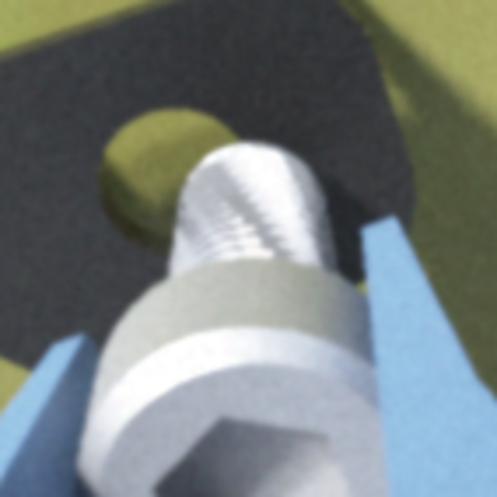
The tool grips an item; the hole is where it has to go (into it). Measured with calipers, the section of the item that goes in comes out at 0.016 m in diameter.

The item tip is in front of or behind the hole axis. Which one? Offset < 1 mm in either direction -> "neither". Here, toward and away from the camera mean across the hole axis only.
neither

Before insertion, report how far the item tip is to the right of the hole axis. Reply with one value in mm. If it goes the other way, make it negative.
8

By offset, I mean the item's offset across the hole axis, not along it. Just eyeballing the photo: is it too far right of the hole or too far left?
It's too far right.
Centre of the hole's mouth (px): [176, 184]
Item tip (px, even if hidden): [252, 210]
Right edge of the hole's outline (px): [253, 189]
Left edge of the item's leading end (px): [184, 206]
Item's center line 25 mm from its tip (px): [253, 311]
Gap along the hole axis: 6 mm
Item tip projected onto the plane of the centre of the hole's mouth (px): [251, 192]
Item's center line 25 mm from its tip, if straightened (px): [252, 311]
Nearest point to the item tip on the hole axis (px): [173, 202]
